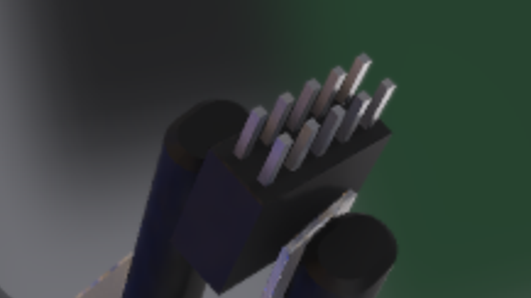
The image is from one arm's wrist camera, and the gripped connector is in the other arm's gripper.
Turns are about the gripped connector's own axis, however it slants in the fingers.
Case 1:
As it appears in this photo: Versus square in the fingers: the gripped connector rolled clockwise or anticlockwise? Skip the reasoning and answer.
Clockwise

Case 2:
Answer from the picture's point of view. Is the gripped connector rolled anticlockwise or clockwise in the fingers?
Clockwise

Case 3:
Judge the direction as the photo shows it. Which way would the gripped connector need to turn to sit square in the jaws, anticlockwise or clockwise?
Anticlockwise

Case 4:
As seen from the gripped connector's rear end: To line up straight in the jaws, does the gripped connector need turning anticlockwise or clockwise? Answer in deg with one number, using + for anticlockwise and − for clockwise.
-7

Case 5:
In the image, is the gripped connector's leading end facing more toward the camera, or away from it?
Toward
